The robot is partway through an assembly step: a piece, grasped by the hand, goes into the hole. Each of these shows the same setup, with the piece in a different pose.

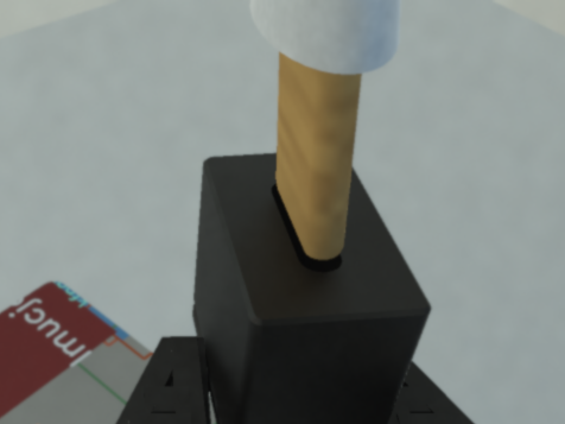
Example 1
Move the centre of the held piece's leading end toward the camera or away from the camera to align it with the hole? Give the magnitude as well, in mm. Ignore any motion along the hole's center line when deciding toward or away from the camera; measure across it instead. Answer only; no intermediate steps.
Away, 0.2 mm
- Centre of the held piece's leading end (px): (307, 215)

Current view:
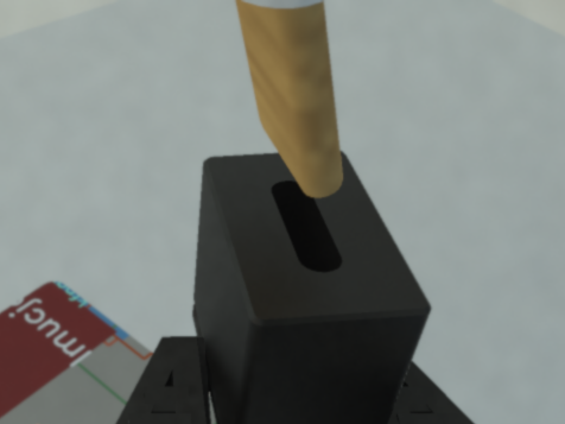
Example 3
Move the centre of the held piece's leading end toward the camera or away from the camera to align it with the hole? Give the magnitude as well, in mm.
Toward, 0.3 mm
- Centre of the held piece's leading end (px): (299, 151)

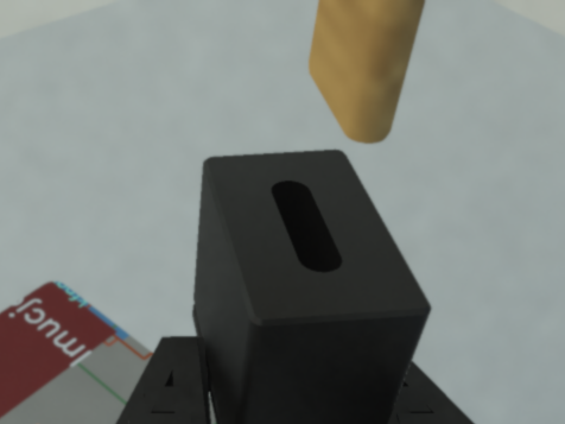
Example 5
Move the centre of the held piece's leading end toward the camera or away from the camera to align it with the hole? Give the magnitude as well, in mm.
Away, 0.9 mm
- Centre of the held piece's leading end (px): (345, 101)

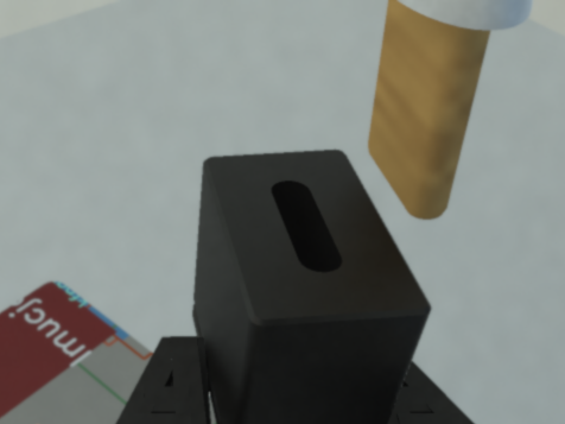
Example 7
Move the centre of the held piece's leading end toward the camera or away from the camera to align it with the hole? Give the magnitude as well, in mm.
Toward, 7.0 mm
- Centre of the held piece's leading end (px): (404, 179)

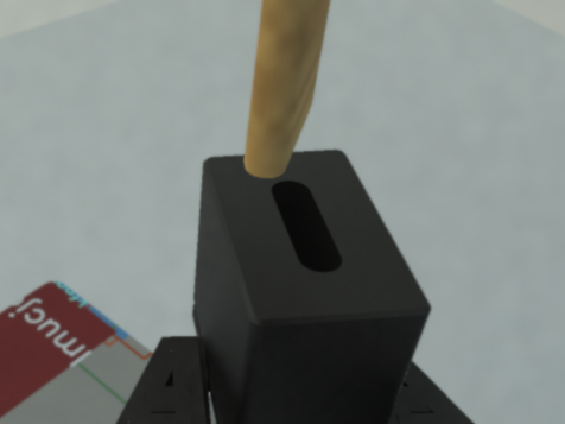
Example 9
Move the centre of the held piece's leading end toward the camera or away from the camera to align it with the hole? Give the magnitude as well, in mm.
Away, 2.4 mm
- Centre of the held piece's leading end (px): (278, 136)

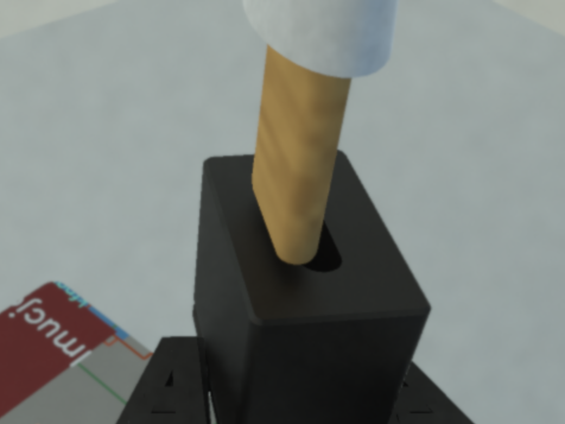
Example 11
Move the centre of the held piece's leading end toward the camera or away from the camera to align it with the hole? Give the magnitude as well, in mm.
Away, 1.7 mm
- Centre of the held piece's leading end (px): (281, 218)

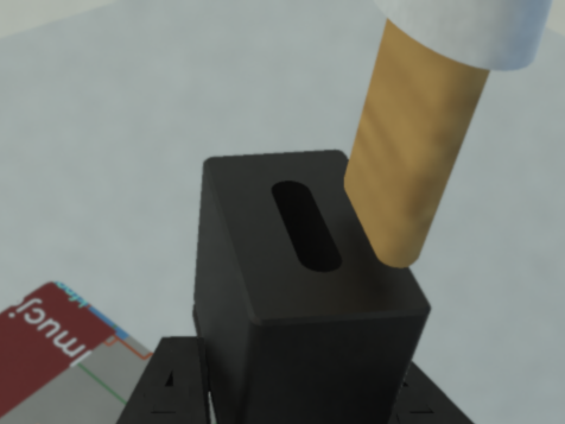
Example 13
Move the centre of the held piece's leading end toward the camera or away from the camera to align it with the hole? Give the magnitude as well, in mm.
Away, 1.2 mm
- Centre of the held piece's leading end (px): (377, 220)

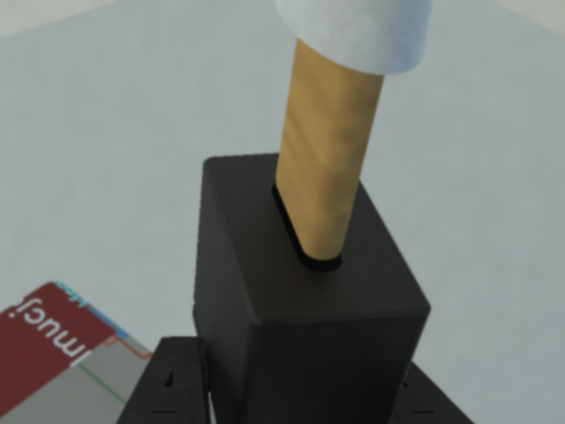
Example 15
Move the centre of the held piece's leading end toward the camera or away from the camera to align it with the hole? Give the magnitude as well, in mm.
0.0 mm
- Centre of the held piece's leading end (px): (306, 215)
